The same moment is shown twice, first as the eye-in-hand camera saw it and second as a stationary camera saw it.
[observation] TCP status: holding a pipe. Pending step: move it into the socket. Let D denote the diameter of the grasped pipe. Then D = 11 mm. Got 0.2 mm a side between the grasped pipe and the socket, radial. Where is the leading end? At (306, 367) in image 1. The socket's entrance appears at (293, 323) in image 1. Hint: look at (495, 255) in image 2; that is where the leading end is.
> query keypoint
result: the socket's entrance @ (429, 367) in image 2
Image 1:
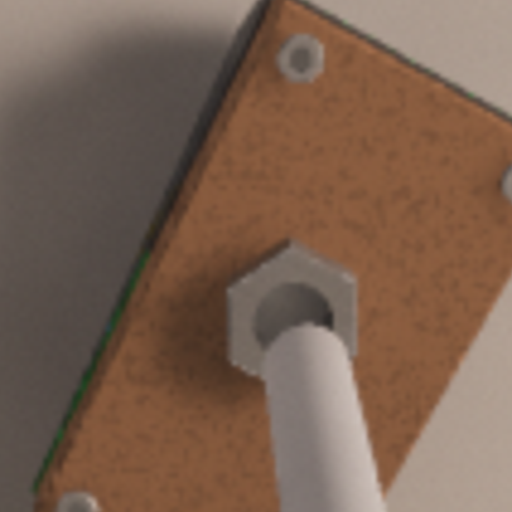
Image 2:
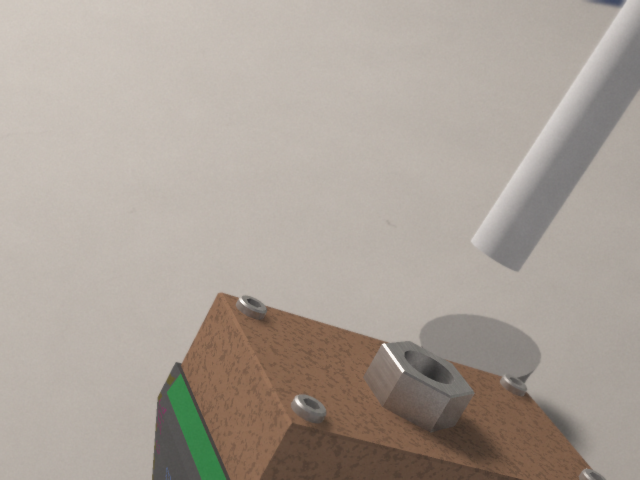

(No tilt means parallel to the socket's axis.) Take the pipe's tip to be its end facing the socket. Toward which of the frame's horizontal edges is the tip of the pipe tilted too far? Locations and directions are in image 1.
Toward the top edge

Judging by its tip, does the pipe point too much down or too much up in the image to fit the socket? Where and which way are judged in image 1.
up
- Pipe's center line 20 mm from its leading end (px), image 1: (316, 422)
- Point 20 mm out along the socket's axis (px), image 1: (302, 355)
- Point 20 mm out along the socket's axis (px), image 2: (478, 283)
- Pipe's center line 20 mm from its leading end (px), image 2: (552, 168)
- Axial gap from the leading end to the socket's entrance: 26.5 mm
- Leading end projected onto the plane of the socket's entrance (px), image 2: (429, 367)
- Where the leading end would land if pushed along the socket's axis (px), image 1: (293, 323)

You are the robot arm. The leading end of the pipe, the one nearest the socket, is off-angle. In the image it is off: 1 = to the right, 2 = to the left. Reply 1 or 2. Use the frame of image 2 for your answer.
2

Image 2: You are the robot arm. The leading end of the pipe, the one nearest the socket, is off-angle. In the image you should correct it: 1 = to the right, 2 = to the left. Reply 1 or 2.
1
